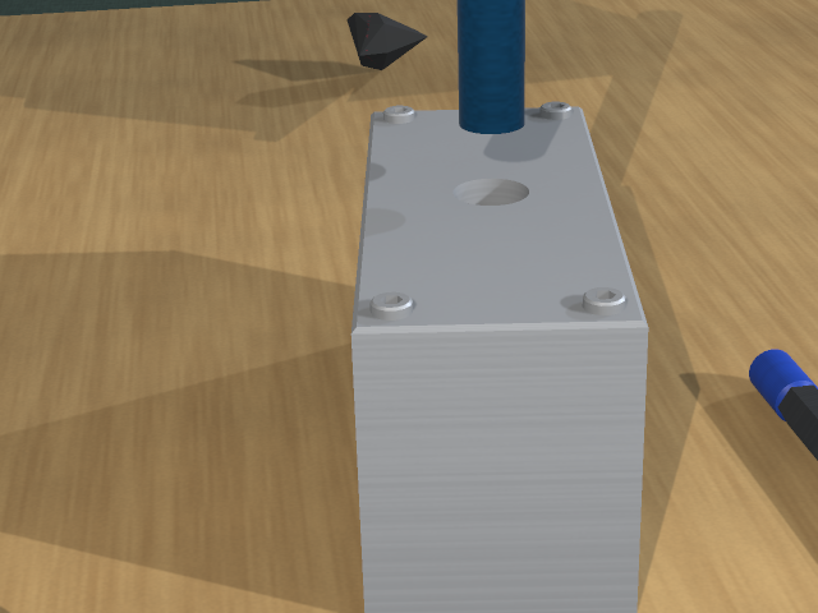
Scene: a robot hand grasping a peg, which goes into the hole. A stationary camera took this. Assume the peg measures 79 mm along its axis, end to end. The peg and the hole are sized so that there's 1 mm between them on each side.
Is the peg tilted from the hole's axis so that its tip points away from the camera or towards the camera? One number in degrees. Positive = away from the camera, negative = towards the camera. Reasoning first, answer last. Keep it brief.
Tip at (492, 123)
10 mm back along its center line: (491, 64)
If it were straight, that would be at (491, 64)
The difference has a component of 0.0 px away from the camera
At about 1.77 px/mm, that's 0.0 / 1.77 = 0.0 mm
Its tail end leans asin(0.0 / 10) = 0° that way
Answer: 0
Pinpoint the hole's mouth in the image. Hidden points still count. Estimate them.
(491, 191)
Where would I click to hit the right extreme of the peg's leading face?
(524, 123)
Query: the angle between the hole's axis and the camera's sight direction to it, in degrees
69°
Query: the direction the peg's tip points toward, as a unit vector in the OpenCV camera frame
[0.03, 0.91, 0.42]
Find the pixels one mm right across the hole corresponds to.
6.0
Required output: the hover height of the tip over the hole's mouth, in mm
11.9 mm
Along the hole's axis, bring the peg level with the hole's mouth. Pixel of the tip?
(492, 192)
